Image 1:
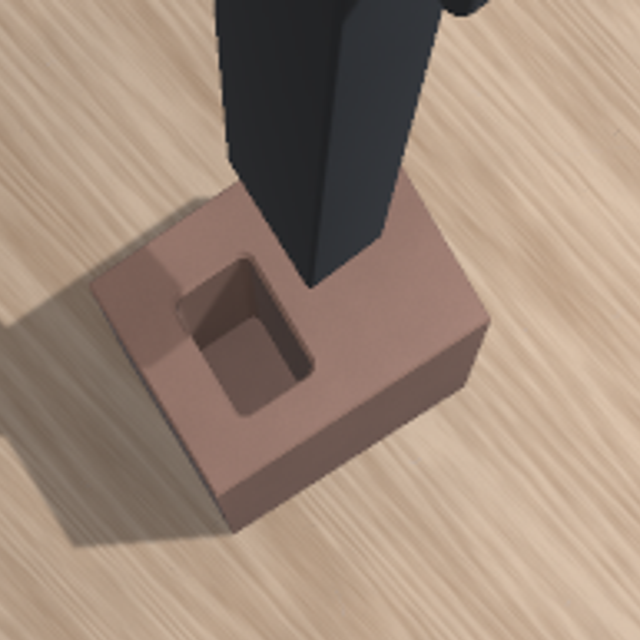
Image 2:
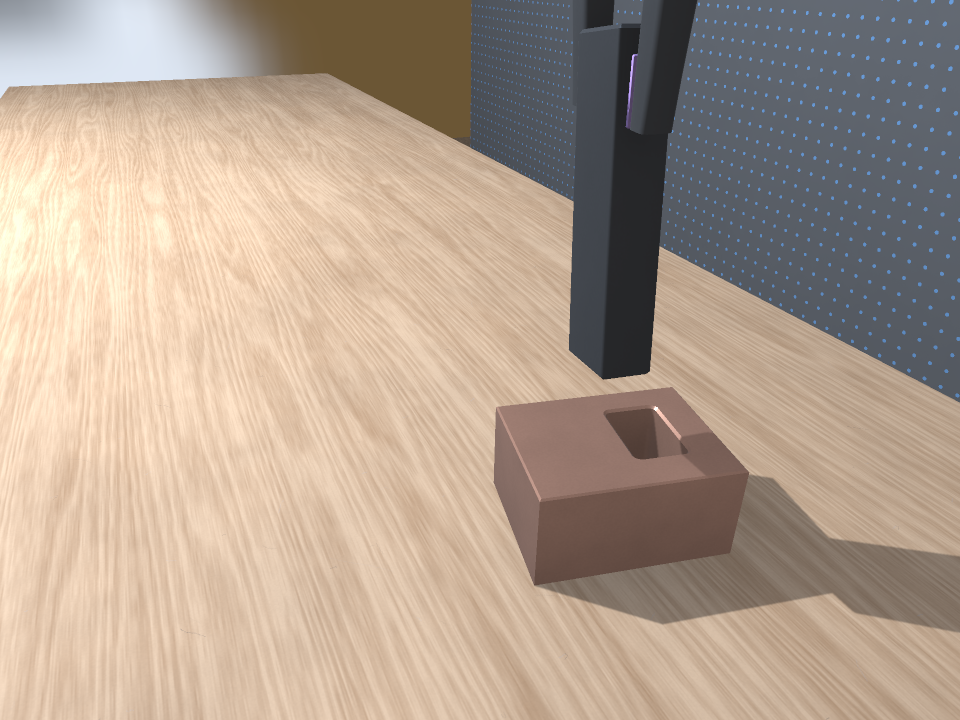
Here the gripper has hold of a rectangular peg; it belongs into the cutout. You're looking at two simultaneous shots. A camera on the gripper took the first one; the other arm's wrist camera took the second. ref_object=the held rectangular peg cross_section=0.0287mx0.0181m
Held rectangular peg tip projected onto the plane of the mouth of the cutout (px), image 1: [309, 286]
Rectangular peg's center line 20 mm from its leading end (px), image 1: [310, 137]
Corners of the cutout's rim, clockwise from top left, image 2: [603, 411], [653, 405], [690, 451], [636, 458]
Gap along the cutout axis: 31.7 mm
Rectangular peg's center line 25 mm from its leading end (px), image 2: [611, 294]
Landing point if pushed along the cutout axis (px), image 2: [599, 437]
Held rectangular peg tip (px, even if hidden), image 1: [305, 198]
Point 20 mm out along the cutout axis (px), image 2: [652, 385]
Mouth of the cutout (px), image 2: [645, 430]

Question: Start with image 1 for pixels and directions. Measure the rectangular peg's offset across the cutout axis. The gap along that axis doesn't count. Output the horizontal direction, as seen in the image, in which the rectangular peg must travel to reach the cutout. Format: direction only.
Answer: left

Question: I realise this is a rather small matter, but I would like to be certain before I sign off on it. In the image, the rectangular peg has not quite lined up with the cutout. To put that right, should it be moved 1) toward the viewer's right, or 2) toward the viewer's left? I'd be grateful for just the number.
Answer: 2

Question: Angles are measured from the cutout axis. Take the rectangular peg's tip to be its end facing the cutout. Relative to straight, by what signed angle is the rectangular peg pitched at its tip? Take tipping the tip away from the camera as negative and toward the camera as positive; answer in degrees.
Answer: -7°

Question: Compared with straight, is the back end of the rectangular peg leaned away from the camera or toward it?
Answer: Toward the camera

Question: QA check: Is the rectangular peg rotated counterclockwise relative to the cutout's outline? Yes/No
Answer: Yes

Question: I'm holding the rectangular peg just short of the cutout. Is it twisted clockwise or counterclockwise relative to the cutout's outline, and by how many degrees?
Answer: Counterclockwise, 3 degrees.

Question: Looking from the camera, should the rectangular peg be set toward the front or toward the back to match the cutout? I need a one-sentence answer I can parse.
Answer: It should be set toward the front.
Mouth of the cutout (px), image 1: [242, 334]
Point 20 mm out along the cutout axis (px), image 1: [233, 289]

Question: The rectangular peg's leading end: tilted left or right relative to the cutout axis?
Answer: Left

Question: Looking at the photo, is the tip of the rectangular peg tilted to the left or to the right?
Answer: To the left.
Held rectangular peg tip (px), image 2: [607, 363]
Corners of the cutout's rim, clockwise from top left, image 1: [170, 301], [245, 251], [315, 368], [240, 417]

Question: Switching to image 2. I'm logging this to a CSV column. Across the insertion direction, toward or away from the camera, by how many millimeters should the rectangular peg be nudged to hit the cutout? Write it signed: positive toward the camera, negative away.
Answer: -9.3

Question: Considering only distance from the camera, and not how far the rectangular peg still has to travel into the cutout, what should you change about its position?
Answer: Move it farther from the camera
